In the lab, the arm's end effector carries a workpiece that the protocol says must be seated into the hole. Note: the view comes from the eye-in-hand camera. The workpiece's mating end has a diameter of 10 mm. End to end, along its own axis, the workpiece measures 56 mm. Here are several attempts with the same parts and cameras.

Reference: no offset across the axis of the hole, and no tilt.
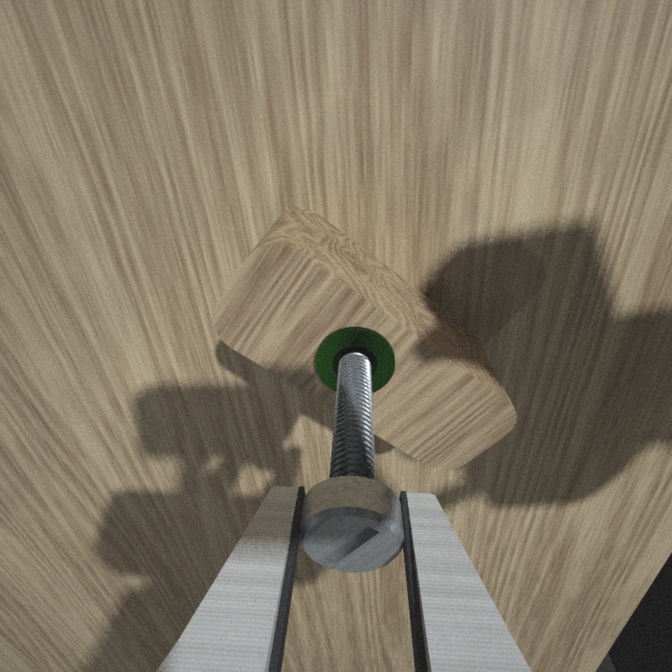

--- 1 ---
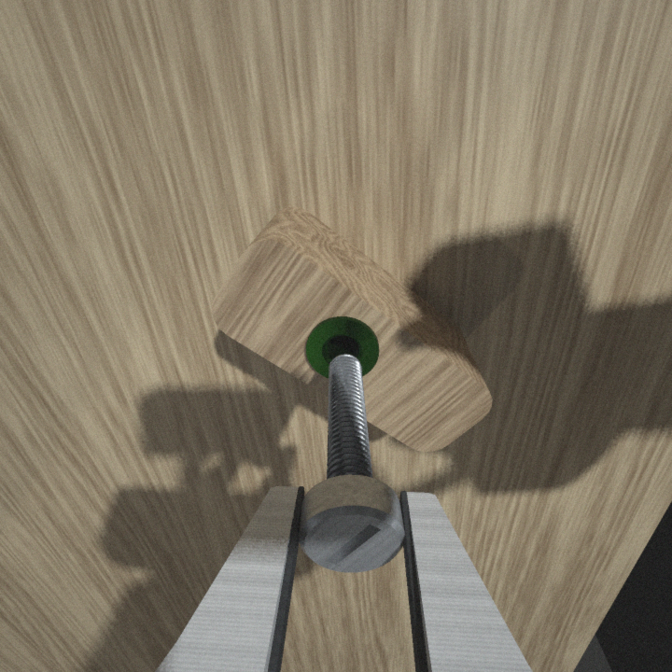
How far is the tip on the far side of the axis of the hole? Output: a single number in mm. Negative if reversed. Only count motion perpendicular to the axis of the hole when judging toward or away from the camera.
-1.4
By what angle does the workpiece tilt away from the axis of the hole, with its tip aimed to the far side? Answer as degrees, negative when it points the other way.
1
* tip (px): (345, 367)
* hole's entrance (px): (342, 351)
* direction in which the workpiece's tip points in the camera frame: [0.00, -0.49, 0.87]

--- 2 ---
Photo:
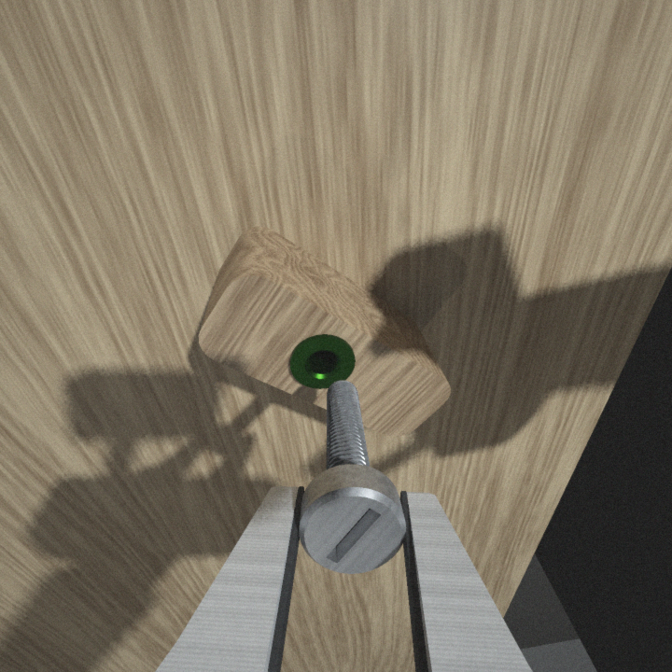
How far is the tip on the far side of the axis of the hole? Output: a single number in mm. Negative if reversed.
-5.3
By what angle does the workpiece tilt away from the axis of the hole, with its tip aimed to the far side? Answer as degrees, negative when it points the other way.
18
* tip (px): (342, 393)
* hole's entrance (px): (323, 364)
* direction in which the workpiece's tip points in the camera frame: [-0.02, -0.30, 0.95]

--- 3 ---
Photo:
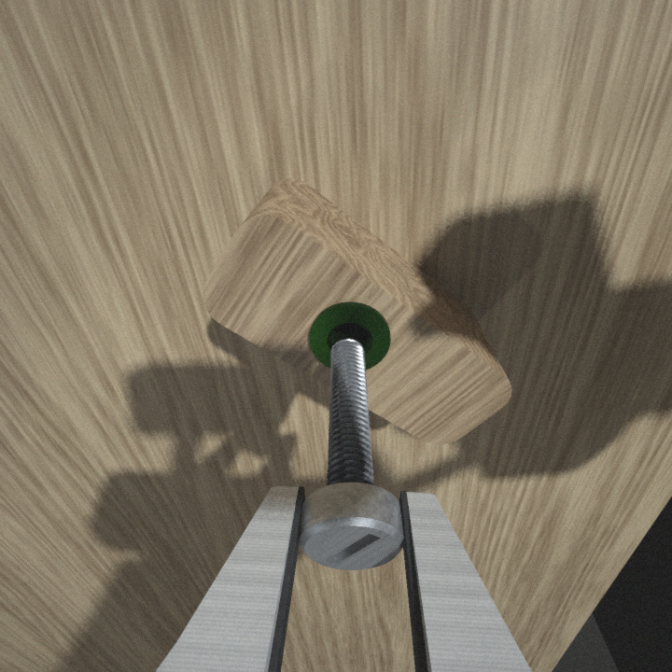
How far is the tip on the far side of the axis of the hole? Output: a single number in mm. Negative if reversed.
1.9
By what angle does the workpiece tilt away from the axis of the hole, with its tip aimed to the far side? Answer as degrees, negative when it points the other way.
-3
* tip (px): (347, 351)
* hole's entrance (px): (349, 341)
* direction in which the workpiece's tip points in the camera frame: [0.01, -0.60, 0.80]

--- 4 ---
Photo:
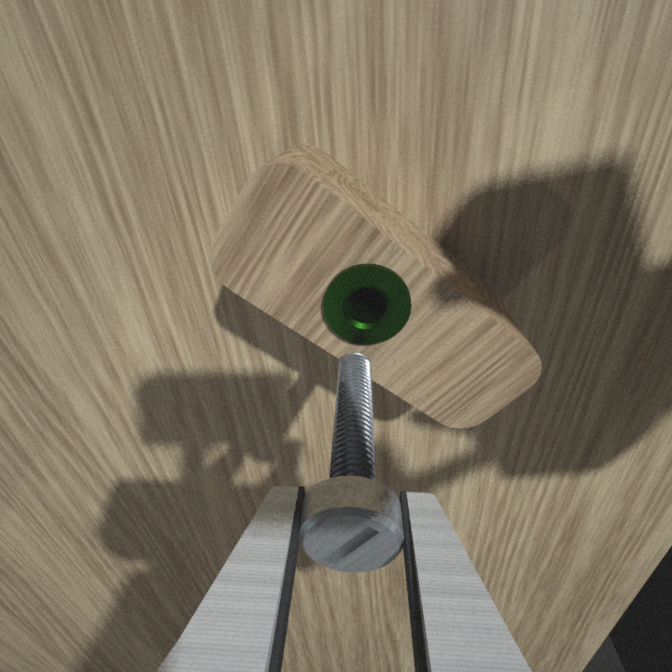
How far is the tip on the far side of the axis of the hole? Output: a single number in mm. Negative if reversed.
19.5
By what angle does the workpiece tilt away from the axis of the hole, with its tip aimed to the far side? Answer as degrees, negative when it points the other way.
2
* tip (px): (355, 365)
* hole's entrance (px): (366, 308)
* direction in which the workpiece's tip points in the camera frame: [0.06, -0.50, 0.86]

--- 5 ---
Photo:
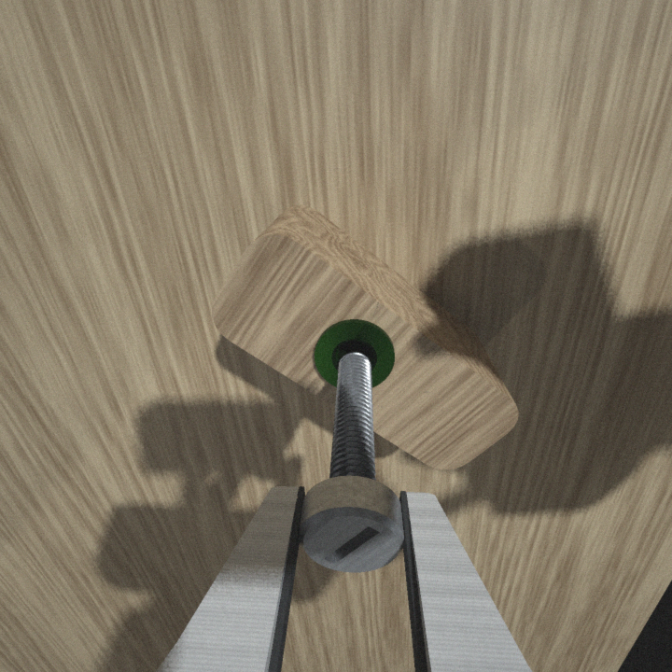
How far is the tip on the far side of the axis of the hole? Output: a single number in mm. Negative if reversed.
2.1
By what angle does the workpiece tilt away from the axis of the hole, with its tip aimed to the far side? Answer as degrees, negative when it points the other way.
-2
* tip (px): (355, 365)
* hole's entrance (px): (354, 358)
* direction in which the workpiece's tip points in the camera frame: [0.06, -0.50, 0.86]

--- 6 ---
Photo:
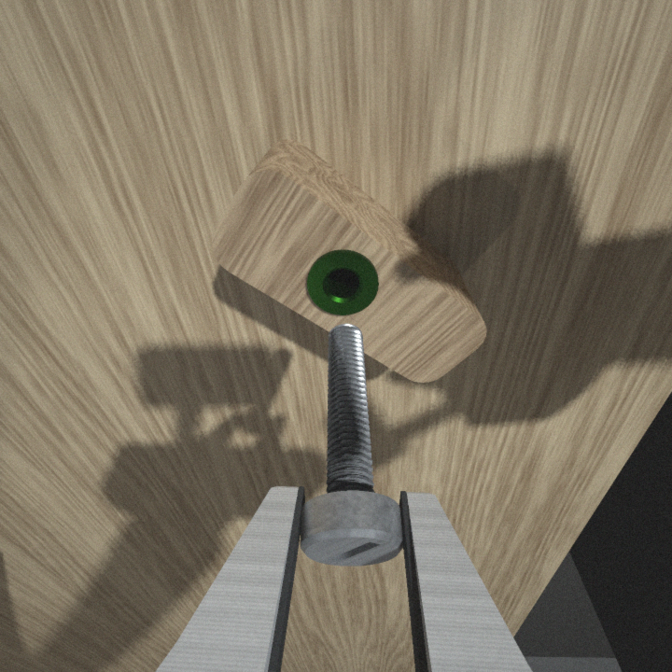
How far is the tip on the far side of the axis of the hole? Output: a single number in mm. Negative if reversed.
1.2
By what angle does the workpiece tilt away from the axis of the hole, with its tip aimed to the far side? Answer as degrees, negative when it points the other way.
-7
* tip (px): (345, 335)
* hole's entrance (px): (342, 285)
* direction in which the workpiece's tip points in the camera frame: [0.00, -0.70, 0.71]

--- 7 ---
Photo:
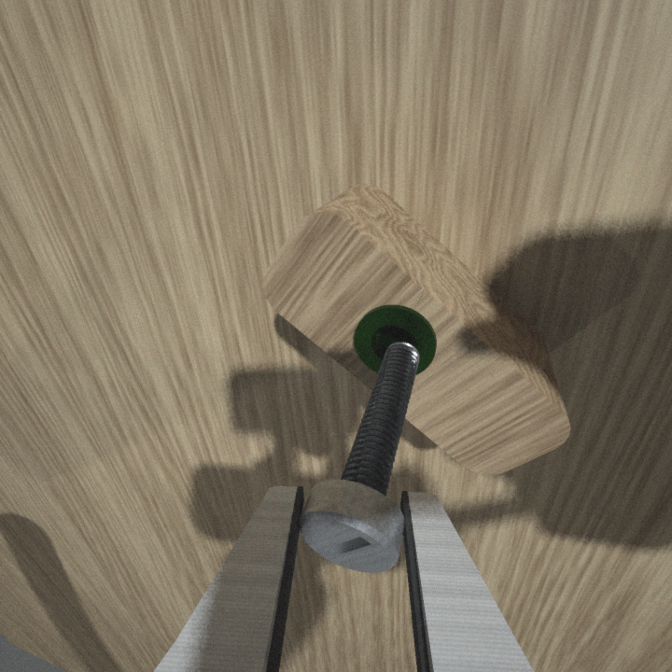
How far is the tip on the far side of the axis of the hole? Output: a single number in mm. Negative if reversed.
0.5
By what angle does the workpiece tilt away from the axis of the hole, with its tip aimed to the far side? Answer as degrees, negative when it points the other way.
-6
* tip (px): (402, 354)
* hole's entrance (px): (393, 344)
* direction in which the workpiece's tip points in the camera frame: [0.32, -0.58, 0.75]
